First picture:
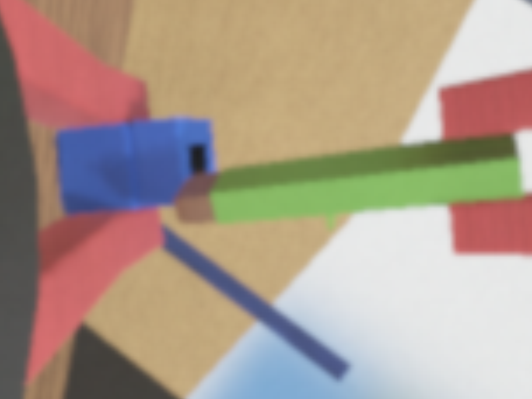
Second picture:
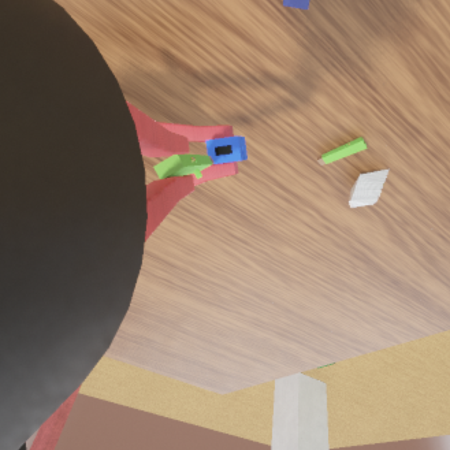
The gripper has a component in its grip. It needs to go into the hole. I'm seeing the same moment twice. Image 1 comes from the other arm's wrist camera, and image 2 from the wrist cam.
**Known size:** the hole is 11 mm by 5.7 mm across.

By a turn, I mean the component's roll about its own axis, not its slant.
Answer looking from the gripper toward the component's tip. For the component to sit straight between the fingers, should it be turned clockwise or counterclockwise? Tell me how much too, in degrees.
22 degrees clockwise
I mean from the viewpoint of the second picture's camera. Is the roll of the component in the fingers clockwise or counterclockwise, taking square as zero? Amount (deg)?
22 degrees counterclockwise
